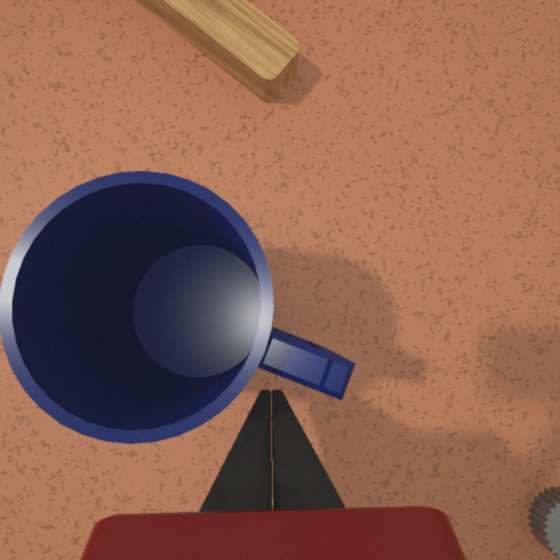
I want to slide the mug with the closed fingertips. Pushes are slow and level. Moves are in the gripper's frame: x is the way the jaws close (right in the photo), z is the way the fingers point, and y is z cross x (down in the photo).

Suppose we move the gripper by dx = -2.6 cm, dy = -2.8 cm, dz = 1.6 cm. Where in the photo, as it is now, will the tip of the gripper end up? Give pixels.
[208, 327]

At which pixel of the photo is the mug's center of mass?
[196, 313]

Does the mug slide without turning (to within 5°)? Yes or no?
Yes
